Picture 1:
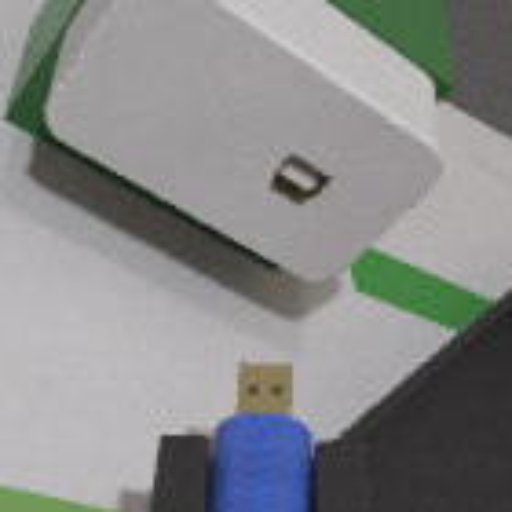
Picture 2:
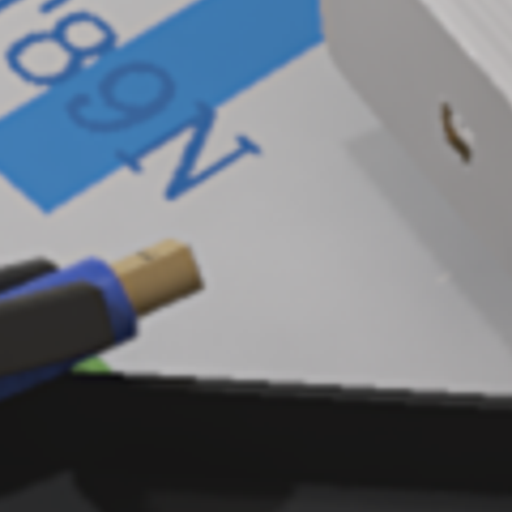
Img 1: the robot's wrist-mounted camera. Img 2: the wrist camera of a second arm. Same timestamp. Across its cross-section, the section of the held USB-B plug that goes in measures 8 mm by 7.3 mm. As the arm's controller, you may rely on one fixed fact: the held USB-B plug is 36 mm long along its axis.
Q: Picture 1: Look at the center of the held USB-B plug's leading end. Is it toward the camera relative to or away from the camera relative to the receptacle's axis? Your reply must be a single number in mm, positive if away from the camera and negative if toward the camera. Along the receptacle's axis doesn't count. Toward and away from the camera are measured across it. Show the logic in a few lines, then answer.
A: Picture 1: tip at (265, 378), receptacle at (298, 181)
Picture 2: tip at (189, 263), receptacle at (457, 135)
Let g be the gap along the axis, d the offset away from picture 1's camera, and s the offset to the right in picture 1
s ≈ -4.6 mm
In picture 1 it looks 29.6 mm out along the axis: 0.61 g + 0.79 d + 0.01 s = 29.6
In picture 2 it looks 44.2 mm out along the axis: 0.93 g + 0.08 d - 0.35 s = 44.2
Solving: g = 45.6 mm, d = 2.3 mm
So: 2.3

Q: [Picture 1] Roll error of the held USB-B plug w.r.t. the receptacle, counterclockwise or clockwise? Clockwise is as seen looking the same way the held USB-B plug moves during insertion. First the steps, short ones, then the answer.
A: Across its tip, its midline runs from (239, 377) to (291, 379)
Matched to the receptacle, that would run from (243, 367) to (286, 389)
So it's rolled about 34° counterclockwise
So: Counterclockwise

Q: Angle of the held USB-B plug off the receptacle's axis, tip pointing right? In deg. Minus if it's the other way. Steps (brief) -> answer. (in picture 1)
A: Tip at (265, 378)
20 mm back along its center line: (261, 482)
If it were straight, that would be at (261, 482)
The difference has a component of 0.0 px right
At about 7.04 px/mm, that's 0.0 / 7.04 = 0.0 mm
Its rear end leans asin(0.0 / 20) = 0° that way
So: 0

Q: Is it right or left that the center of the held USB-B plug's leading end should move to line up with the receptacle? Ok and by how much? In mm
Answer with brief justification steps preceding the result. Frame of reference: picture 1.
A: Tip at (265, 378), receptacle at (298, 181)
Gap along the axis ≈ 45.4 mm
Pushed straight in, it lands at (272, 192)
Its miss has a component of 25.7 px left
Scale that way ≈ 5.62 px/mm
Offset = 25.7 / 5.62 = 4.6 mm
So: Right, 4.6 mm
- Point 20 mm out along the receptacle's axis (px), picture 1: (297, 256)
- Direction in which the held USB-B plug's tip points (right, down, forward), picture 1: [0.01, -0.77, 0.64]
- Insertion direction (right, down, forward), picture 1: [0.01, -0.77, 0.64]
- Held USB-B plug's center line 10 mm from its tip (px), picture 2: (129, 290)
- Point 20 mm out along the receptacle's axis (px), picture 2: (344, 185)
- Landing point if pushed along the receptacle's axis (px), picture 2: (450, 148)

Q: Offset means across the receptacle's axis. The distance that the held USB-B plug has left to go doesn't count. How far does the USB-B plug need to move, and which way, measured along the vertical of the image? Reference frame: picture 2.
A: 1.3 mm toward the top

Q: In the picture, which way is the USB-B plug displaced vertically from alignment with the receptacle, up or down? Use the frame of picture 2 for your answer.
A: Down
